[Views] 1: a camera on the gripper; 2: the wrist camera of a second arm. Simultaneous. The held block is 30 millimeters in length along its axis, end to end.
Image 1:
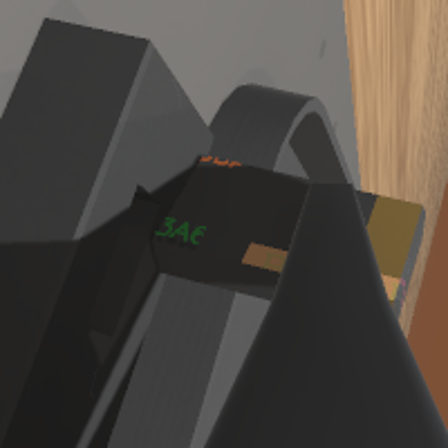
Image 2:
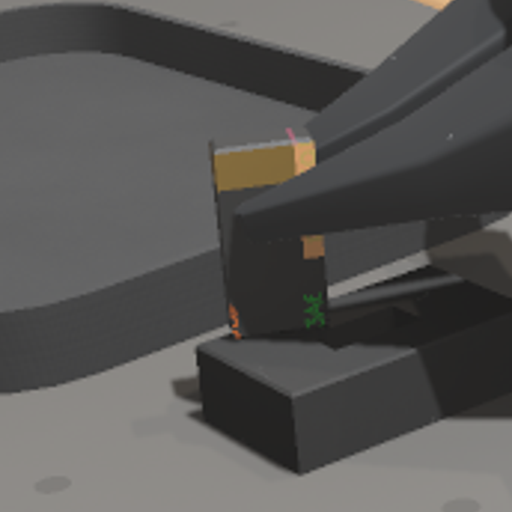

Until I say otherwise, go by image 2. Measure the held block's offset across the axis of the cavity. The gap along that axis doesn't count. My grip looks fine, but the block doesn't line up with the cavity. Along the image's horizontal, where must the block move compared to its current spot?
To the right of it.
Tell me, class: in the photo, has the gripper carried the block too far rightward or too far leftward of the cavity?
It has carried it too far leftward.
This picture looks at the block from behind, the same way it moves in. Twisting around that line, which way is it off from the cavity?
Clockwise.
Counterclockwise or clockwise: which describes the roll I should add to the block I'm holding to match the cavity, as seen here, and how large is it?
Counterclockwise, 25.1°.
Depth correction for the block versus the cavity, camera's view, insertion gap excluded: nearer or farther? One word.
nearer
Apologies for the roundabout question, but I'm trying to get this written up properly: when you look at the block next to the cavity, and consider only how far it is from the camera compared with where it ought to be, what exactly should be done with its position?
Move it closer to the camera
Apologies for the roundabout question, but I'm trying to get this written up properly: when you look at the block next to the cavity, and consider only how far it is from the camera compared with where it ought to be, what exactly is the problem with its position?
It's too far from the camera
